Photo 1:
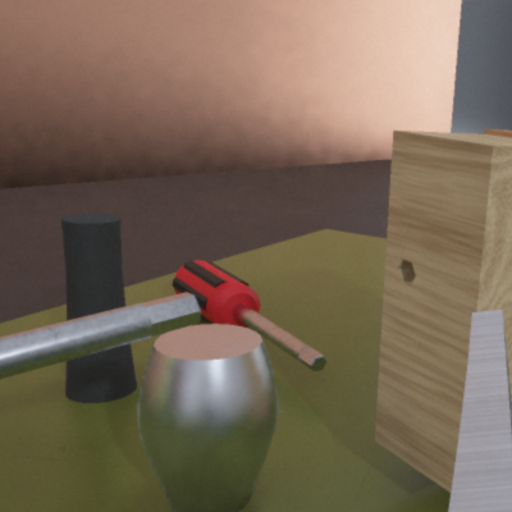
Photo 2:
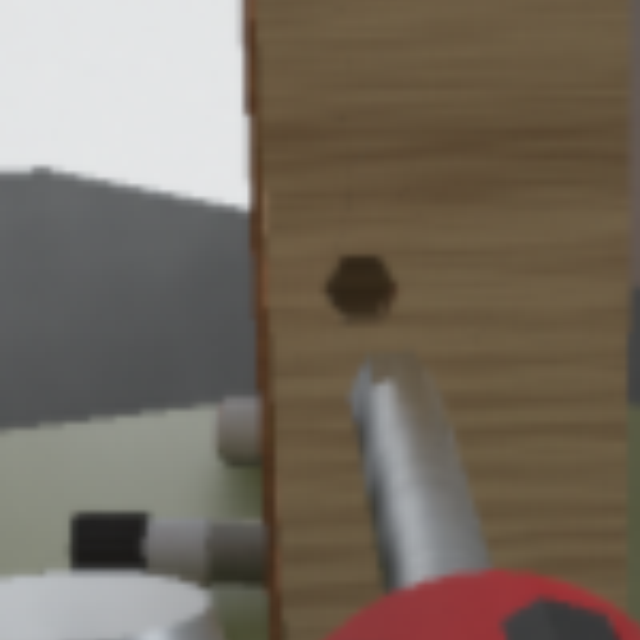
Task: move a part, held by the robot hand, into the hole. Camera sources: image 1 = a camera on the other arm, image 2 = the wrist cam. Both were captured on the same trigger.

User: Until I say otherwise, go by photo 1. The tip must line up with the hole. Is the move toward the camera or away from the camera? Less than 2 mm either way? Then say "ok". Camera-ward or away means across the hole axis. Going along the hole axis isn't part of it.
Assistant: ok
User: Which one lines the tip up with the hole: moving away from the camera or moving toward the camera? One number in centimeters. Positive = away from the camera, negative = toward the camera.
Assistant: 0.0
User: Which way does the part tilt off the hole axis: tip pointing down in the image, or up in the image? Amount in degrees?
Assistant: up, 6°
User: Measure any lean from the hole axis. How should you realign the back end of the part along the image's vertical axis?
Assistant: Tilt it up
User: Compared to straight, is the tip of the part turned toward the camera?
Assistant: Yes
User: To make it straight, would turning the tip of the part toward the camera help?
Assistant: No
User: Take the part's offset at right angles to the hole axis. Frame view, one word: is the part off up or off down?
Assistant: down
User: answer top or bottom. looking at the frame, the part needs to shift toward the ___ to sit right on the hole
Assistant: top
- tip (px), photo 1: [194, 307]
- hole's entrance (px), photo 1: [406, 272]
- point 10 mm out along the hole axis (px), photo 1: [376, 277]
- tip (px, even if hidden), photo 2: [393, 389]
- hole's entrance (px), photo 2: [361, 290]
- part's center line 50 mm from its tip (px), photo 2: [445, 610]
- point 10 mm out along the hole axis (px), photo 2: [366, 303]
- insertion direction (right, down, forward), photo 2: [-0.06, -0.35, 0.93]
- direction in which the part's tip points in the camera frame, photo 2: [-0.06, -0.46, 0.89]
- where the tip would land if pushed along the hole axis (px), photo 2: [360, 298]
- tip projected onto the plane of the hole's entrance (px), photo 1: [406, 275]
